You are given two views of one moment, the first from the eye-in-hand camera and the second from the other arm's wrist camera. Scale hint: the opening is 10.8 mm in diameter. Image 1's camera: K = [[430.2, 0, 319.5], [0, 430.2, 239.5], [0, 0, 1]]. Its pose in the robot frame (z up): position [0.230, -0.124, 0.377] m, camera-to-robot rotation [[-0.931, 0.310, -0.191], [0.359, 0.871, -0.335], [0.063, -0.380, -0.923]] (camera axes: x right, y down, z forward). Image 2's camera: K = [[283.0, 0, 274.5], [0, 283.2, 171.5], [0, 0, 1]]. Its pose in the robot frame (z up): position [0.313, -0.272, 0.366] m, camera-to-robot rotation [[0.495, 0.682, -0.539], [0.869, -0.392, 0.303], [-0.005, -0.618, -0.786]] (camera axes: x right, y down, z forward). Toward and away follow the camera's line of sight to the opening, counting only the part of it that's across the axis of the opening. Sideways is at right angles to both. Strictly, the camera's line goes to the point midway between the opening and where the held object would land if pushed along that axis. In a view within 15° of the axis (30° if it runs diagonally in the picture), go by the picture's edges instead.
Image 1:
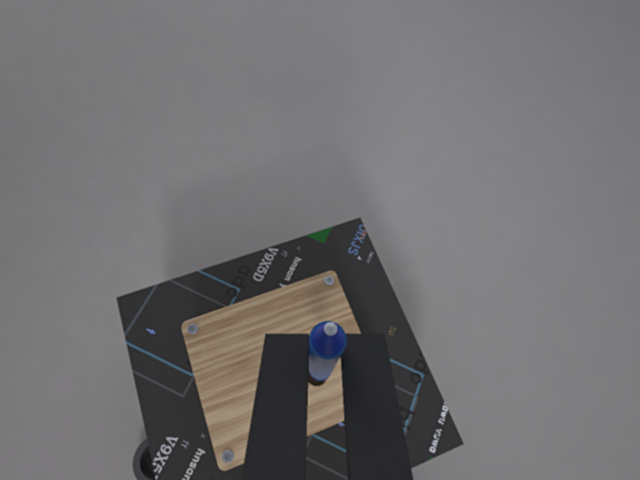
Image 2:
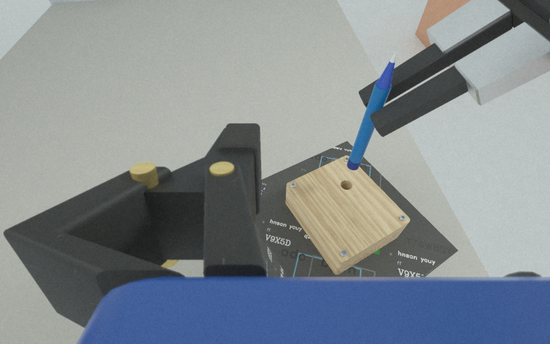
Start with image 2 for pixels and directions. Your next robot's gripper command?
It's lined up and straight, so push it straight in.
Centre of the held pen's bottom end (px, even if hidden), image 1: (320, 369)
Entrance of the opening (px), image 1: (316, 375)
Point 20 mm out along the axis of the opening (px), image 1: (319, 371)
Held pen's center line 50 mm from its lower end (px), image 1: (323, 355)
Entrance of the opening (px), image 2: (346, 184)
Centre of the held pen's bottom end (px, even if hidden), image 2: (352, 166)
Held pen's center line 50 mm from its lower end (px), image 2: (368, 124)
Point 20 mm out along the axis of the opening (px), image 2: (350, 171)
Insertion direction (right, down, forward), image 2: [0.00, 0.62, 0.79]
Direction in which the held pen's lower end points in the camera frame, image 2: [-0.01, 0.59, 0.81]
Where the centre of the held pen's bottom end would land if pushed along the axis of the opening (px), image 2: (346, 184)
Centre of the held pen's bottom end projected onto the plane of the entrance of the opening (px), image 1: (316, 374)
